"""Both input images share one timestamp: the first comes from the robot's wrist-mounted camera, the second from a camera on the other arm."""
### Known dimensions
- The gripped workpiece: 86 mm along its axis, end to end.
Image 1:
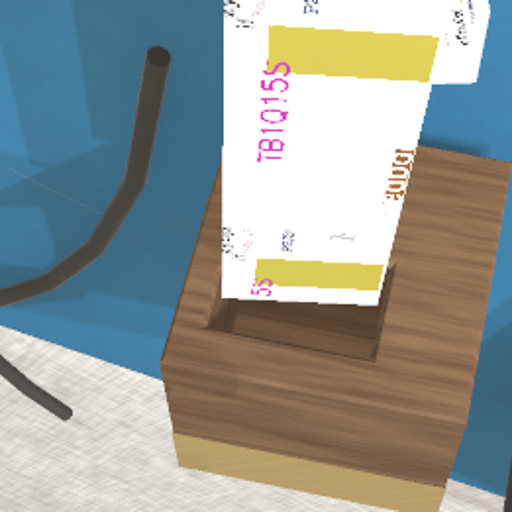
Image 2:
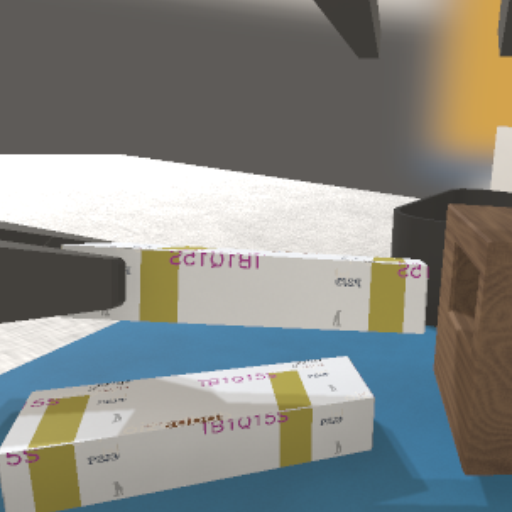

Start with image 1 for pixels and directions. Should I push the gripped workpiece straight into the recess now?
No. Swing the gripped workpiece's rear end 3° to the left, pivoting on its tip. Twist it 11° clockwise, as seen from its rear end. Then guide it straight in.
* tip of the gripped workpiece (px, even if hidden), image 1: (300,262)
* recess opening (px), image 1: (299,294)
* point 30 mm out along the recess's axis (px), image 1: (302,200)
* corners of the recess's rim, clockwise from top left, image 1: (231,234), (390,265), (370,356), (206,324)
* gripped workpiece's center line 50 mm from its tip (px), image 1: (323,74)
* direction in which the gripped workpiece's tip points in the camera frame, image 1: [-0.08, 0.38, 0.92]
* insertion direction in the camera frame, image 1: [-0.03, 0.39, 0.92]
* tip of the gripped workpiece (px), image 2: (422,293)
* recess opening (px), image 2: (461,294)
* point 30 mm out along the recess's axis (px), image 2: (353,290)
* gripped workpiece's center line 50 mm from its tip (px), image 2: (236,283)
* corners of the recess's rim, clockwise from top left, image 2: (455,245), (478,274), (469,353), (449,310)
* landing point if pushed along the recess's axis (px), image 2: (461,294)
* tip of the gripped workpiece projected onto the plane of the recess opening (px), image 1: (299,294)
